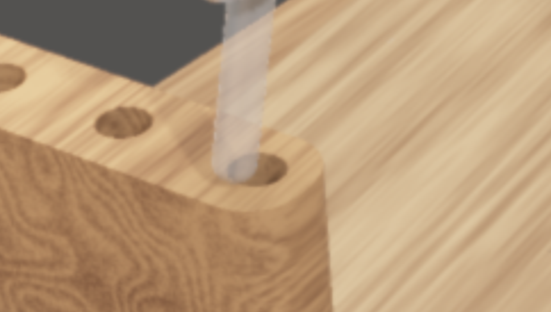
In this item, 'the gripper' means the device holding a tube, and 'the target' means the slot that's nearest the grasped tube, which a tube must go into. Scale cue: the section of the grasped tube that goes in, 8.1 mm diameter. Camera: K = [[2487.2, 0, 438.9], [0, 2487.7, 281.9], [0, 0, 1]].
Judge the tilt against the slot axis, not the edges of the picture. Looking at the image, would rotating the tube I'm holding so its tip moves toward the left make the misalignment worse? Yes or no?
Yes

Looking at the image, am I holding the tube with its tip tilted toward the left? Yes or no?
Yes

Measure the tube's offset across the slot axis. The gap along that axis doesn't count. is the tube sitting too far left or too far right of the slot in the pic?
too far left

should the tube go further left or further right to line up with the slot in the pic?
further right

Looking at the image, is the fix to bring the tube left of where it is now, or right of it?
The fix is to bring it right.

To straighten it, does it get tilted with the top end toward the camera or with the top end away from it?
Top toward

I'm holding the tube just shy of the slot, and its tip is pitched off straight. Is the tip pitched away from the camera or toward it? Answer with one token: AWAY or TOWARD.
TOWARD

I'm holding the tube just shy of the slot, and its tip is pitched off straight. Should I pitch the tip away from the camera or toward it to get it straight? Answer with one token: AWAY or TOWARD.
AWAY

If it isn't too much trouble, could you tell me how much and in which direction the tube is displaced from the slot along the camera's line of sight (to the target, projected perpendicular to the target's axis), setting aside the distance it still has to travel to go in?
5.0 mm toward the camera
